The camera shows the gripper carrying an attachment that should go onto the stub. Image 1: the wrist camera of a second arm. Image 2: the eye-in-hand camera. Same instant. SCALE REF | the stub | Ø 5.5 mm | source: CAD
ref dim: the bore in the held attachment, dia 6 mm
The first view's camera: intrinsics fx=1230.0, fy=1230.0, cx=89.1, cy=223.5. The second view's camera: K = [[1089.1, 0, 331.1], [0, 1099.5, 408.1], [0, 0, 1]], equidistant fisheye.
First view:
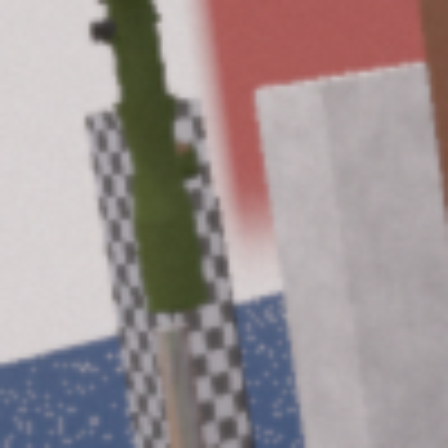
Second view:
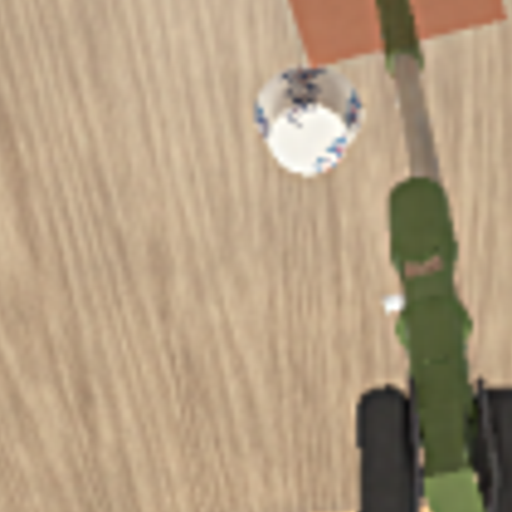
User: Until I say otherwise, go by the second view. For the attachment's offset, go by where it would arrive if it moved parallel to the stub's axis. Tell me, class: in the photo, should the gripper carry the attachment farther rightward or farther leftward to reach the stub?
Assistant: It should carry it farther rightward.

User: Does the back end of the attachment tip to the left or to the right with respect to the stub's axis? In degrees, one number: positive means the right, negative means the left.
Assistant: -1

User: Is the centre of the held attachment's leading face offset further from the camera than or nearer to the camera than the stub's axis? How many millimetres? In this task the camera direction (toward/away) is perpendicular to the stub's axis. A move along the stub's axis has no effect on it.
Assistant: Nearer, 2.5 mm
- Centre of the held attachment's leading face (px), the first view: (178, 307)
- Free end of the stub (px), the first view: (169, 326)
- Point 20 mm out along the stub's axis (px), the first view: (150, 201)
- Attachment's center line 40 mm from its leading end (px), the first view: (137, 57)
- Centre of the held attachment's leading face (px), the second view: (417, 203)
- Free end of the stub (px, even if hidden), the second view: (431, 207)
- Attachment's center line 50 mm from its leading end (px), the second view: (443, 407)
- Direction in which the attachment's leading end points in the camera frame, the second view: [0.00, -0.65, 0.76]
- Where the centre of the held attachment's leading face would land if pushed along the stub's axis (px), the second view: (416, 196)
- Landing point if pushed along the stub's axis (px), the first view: (180, 322)
